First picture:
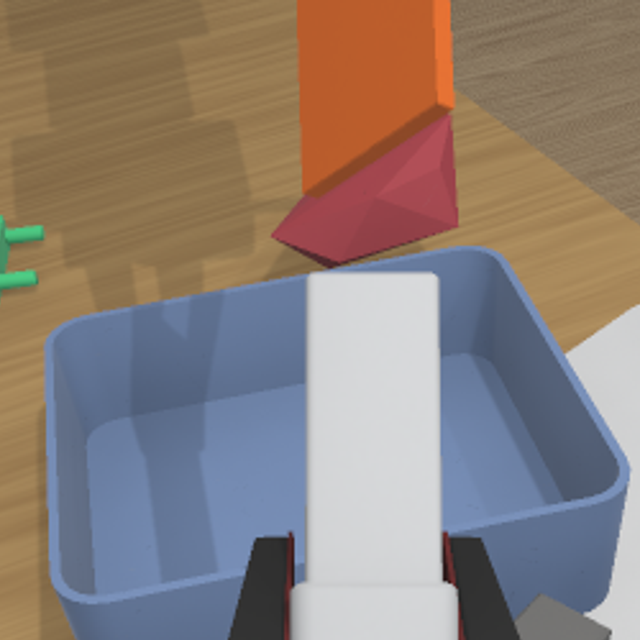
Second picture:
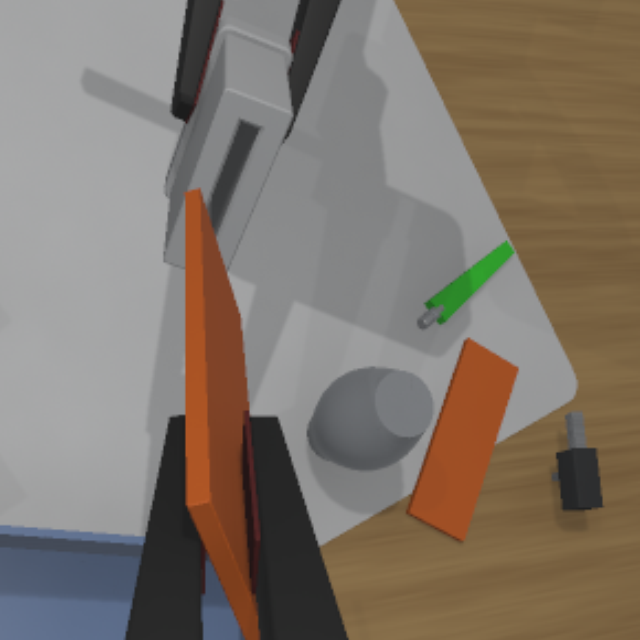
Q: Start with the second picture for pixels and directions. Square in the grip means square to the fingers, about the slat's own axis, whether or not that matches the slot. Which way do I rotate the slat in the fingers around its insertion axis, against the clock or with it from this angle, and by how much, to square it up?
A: With the clock, 18°
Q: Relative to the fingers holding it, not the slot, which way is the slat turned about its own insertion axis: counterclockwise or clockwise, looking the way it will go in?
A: Counterclockwise
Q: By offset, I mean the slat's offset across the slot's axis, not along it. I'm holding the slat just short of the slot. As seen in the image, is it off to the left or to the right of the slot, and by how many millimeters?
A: To the left, 1.7 mm
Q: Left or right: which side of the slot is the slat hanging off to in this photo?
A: left
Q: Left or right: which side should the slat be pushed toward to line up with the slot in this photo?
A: right
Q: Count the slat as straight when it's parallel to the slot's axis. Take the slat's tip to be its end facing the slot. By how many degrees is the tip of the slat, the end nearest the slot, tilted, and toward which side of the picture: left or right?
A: 2° to the left
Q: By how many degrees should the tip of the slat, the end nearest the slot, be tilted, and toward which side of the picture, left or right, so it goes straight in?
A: 2° to the right
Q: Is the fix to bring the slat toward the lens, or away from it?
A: Toward the lens, 1.2 mm.
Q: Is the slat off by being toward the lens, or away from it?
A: Away from the lens, 1.2 mm.
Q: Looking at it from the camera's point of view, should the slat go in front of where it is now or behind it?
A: front
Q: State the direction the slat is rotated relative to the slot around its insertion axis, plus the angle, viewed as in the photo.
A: counterclockwise, 37°
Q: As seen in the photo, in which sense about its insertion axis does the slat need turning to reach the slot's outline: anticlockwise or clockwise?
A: clockwise
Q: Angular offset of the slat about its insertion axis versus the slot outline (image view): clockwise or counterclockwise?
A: counterclockwise
